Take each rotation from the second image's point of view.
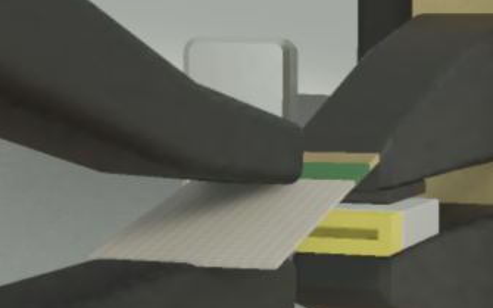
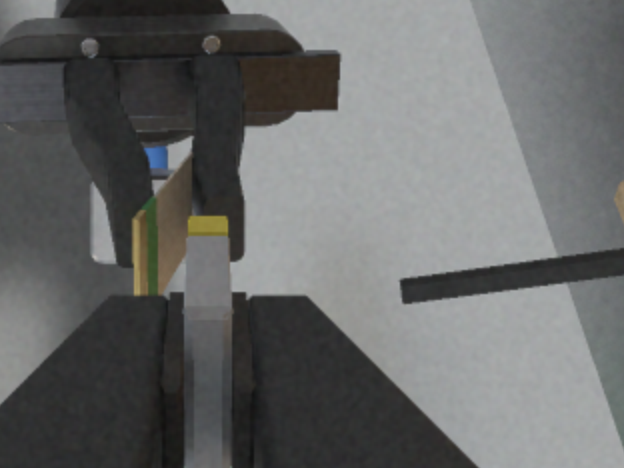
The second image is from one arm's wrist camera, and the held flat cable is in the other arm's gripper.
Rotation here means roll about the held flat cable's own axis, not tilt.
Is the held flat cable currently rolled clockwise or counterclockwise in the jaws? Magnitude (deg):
Clockwise, 1°

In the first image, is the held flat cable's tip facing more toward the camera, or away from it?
Away
